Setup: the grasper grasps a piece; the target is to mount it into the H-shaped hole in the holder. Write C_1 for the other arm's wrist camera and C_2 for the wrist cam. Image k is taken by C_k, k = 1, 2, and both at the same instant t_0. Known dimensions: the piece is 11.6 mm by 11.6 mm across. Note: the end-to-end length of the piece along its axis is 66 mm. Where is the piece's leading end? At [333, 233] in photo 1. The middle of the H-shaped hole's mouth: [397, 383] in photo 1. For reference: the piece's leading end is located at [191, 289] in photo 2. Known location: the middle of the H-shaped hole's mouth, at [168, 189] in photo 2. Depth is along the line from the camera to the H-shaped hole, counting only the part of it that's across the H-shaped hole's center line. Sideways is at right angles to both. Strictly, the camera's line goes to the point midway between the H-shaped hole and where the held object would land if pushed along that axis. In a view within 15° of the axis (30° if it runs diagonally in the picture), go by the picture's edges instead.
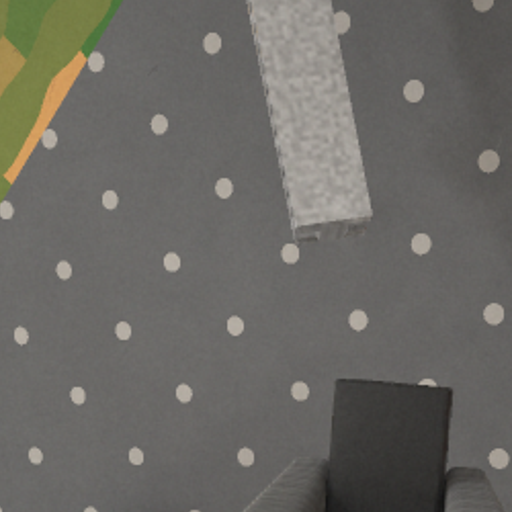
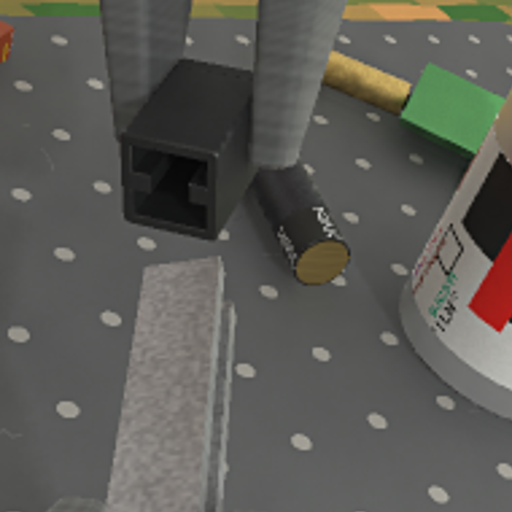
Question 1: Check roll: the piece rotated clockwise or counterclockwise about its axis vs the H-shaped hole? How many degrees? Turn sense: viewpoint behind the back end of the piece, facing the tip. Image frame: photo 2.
Counterclockwise, 13°
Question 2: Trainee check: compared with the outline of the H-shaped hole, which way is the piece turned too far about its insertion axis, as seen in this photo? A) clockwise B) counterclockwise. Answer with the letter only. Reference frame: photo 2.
B
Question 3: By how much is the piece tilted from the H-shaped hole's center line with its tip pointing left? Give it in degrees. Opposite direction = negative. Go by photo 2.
14
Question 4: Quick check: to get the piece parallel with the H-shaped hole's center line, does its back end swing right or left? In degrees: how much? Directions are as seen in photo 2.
Left, 14°
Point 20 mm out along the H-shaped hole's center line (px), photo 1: [408, 255]
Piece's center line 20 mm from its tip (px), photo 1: [307, 105]
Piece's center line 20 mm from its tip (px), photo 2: [181, 378]
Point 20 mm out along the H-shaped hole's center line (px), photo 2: [123, 256]
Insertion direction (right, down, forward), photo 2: [0.32, -0.70, 0.64]
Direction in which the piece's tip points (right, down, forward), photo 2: [0.05, -0.75, 0.66]
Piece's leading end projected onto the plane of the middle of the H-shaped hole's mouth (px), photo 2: [237, 211]
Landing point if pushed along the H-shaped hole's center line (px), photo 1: [322, 376]
